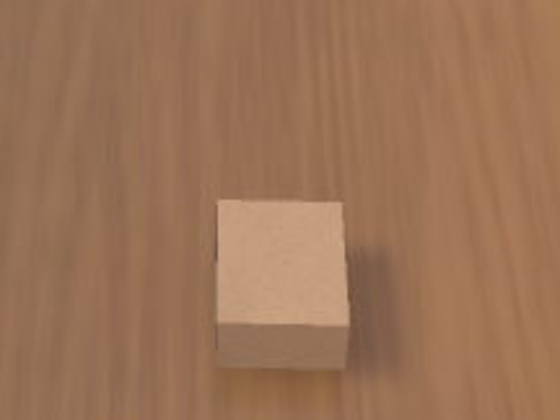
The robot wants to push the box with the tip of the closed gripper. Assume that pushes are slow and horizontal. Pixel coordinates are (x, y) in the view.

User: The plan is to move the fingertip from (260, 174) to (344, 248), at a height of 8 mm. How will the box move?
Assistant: It slides, and turns clockwise by about 20° (seen from above).
